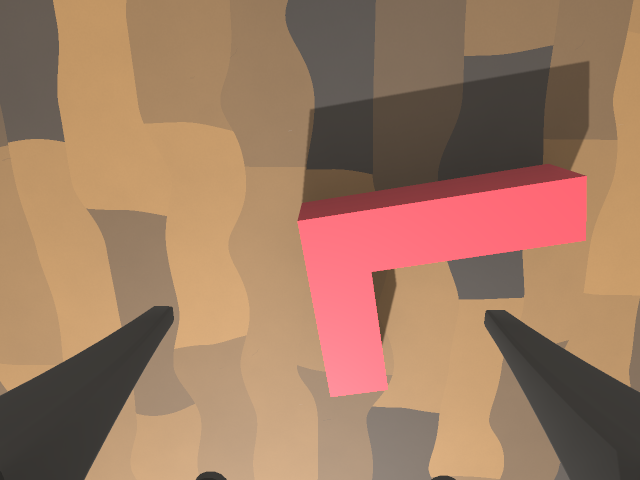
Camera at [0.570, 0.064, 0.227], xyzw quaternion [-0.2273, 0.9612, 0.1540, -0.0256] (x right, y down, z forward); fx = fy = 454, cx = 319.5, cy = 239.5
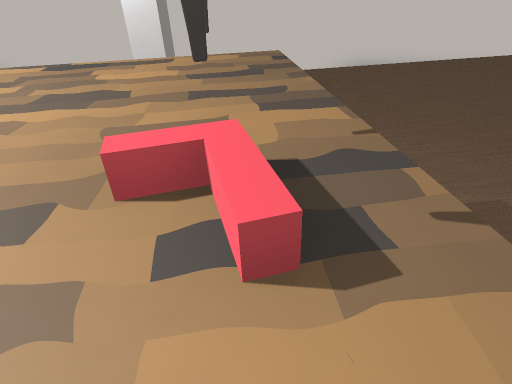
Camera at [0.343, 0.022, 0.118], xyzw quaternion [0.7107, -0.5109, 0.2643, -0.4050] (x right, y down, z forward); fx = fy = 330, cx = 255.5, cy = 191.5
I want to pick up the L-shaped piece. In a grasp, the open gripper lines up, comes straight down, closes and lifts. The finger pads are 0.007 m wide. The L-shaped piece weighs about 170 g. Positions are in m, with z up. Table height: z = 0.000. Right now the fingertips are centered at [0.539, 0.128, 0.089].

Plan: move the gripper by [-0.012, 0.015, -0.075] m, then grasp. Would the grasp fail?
No
